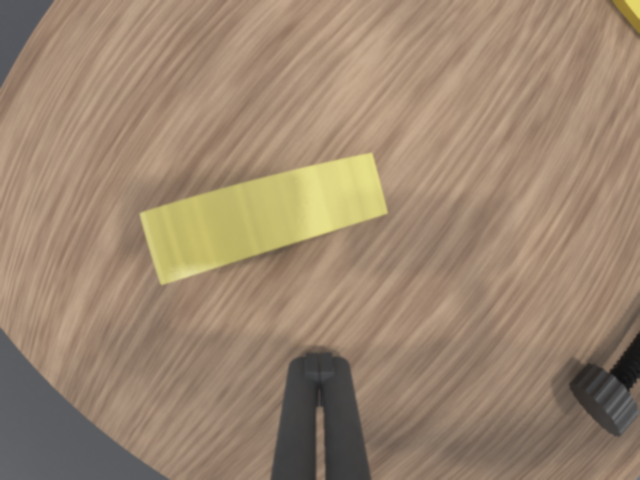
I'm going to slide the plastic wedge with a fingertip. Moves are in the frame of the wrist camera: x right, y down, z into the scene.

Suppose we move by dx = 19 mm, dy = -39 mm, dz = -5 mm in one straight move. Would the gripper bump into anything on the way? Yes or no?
No

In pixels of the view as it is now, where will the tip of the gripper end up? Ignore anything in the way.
[368, 276]

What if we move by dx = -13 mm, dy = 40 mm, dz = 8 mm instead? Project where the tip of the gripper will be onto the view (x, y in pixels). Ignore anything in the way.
[291, 436]

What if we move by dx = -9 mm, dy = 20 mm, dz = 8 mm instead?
[300, 400]
